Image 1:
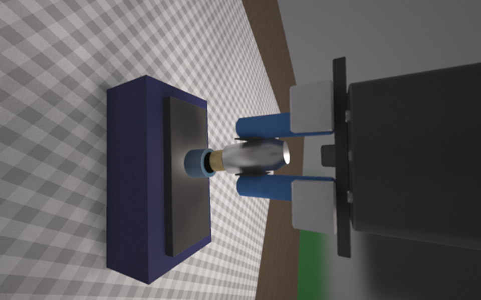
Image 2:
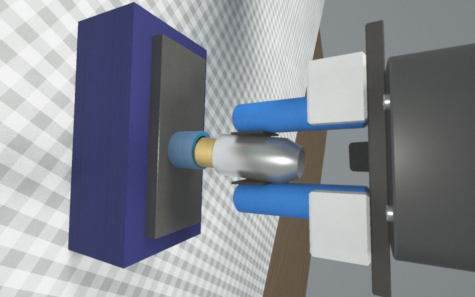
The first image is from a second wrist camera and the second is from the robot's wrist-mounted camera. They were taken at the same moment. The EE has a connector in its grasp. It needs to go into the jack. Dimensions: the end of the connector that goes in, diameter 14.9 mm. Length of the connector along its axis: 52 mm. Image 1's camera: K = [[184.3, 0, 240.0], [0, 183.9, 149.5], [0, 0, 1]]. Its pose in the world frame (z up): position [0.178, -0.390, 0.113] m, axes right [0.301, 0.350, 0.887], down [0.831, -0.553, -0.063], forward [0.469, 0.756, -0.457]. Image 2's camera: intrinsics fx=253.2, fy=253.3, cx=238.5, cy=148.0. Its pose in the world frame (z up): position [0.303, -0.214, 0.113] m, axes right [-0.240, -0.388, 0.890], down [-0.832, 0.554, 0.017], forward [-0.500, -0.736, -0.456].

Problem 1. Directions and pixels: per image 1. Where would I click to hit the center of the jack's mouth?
[210, 162]
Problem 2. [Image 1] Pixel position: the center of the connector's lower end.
[213, 161]
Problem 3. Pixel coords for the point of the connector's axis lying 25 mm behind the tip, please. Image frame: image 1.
[244, 157]
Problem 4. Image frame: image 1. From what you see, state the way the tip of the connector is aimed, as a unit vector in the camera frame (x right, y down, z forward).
[-0.88, 0.13, 0.46]
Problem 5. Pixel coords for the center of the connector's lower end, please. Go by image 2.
[200, 151]
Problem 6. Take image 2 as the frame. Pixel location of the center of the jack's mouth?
[203, 150]
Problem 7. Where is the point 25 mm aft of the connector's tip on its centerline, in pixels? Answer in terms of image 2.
[243, 156]
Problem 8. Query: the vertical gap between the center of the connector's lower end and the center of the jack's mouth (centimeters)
0.1
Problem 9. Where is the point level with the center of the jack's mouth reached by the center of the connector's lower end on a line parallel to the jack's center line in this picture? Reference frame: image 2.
[199, 151]
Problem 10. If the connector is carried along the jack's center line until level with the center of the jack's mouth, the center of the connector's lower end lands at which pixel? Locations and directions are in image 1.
[213, 161]
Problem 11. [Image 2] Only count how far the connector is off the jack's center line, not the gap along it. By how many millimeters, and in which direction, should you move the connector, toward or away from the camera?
3 mm away from the camera
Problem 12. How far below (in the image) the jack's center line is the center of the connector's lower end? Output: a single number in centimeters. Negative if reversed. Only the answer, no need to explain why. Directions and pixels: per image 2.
0.1
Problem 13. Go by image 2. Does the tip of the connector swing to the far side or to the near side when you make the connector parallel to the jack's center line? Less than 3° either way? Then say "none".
none
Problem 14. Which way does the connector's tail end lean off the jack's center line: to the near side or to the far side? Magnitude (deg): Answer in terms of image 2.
0°
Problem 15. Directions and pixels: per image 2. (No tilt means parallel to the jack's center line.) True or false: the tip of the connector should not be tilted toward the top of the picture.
True
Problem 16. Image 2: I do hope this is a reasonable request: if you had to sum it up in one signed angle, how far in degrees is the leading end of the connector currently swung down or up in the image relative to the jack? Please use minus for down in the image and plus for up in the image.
+4°
